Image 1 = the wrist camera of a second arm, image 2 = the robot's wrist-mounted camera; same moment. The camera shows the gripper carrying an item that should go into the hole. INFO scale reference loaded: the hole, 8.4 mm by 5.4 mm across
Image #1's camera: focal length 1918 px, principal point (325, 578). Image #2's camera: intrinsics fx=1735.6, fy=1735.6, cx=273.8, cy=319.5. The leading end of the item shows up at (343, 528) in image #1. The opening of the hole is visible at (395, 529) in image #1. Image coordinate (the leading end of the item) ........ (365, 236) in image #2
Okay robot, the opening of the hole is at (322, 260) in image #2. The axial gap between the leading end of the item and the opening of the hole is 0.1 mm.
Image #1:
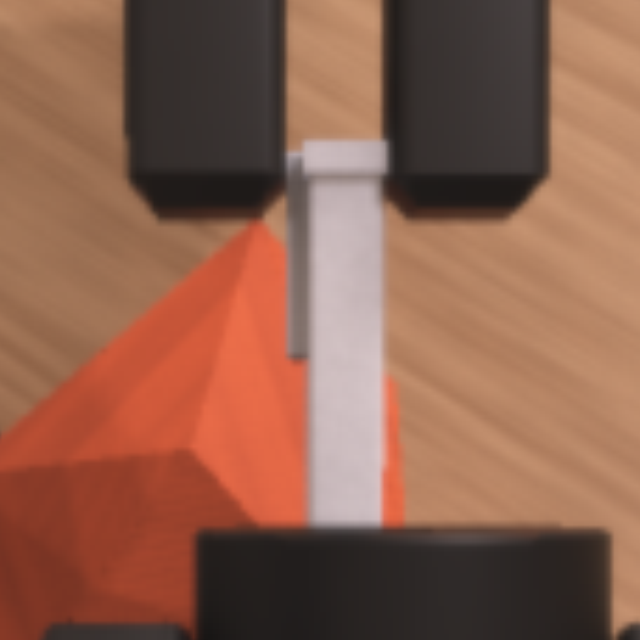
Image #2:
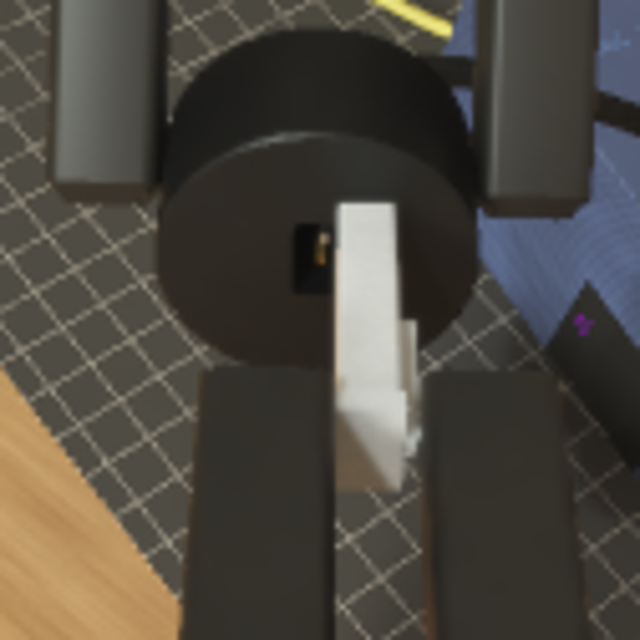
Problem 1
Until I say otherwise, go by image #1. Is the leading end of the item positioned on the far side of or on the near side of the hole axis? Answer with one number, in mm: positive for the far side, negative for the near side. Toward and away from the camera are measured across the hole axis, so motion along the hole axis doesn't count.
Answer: -3.3

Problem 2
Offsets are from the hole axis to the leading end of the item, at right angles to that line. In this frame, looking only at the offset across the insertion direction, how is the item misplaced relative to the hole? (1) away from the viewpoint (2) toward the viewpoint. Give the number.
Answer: 2

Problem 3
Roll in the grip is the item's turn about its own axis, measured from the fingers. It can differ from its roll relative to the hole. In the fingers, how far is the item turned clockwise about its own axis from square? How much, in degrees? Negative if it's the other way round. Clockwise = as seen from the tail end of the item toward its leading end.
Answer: 0
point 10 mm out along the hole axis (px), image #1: (395, 386)
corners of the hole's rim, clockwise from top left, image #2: (293, 223), (355, 225), (350, 296), (290, 294)
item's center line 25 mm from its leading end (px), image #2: (369, 445)
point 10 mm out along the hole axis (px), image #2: (321, 338)
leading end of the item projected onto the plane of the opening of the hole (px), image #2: (365, 234)
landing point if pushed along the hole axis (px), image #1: (343, 531)

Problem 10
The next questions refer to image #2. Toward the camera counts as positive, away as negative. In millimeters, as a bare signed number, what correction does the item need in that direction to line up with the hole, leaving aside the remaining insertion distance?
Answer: -3.0

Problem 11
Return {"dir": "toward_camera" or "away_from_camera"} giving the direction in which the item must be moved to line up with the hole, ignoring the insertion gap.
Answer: {"dir": "away_from_camera"}
